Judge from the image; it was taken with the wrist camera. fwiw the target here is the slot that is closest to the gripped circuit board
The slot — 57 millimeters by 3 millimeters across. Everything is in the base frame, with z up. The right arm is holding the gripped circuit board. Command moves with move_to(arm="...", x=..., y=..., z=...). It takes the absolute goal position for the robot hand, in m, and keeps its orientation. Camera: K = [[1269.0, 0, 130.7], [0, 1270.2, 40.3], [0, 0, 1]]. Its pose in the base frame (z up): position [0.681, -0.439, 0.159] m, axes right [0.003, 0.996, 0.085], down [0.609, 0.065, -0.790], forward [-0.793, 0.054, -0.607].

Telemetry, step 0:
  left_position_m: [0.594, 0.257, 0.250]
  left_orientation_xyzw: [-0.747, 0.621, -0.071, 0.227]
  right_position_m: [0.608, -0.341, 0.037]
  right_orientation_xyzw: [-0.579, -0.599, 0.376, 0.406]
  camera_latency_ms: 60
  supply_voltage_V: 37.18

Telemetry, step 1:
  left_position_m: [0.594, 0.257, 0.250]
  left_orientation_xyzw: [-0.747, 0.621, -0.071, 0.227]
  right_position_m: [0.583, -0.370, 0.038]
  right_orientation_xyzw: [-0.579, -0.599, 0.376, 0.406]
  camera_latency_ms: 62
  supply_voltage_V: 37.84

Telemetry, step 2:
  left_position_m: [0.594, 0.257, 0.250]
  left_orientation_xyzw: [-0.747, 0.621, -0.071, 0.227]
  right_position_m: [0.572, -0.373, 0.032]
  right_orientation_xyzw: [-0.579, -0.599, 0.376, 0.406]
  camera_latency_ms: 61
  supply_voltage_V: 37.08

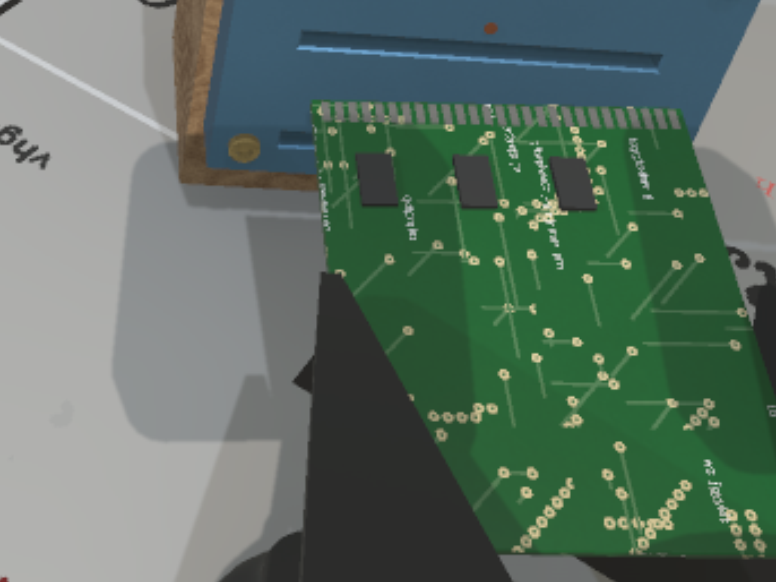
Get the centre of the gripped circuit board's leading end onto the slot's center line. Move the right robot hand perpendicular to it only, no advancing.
move_to(arm="right", x=0.572, y=-0.373, z=0.034)
